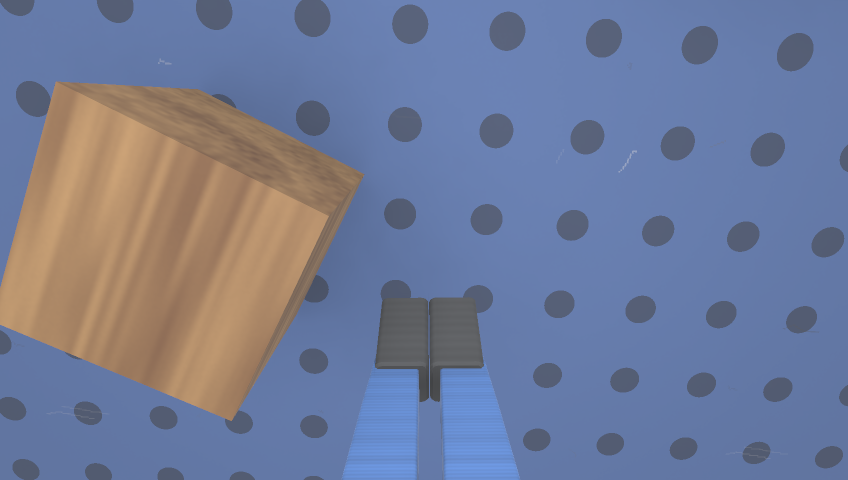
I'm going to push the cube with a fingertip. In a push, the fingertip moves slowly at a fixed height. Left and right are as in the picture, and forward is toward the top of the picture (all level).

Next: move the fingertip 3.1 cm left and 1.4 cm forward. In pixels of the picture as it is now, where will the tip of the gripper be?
(278, 256)

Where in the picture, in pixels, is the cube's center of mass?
(212, 233)

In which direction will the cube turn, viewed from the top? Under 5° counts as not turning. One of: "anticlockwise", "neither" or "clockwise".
neither

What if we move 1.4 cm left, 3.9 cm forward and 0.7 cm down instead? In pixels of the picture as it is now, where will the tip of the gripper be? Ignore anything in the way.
(360, 129)

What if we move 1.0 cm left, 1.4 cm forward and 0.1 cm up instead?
(381, 254)

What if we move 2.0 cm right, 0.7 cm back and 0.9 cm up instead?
(526, 366)
